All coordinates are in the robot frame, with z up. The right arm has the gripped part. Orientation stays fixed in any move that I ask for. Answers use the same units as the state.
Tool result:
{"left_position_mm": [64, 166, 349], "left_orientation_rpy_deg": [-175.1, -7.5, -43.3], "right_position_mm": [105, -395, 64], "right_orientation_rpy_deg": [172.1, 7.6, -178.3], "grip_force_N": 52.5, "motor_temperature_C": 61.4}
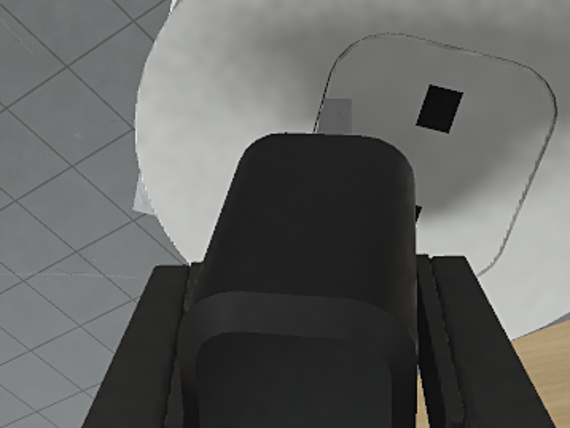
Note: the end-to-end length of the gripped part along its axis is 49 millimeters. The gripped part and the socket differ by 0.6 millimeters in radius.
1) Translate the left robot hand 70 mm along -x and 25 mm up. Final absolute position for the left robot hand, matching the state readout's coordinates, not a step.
[-6, 166, 374]
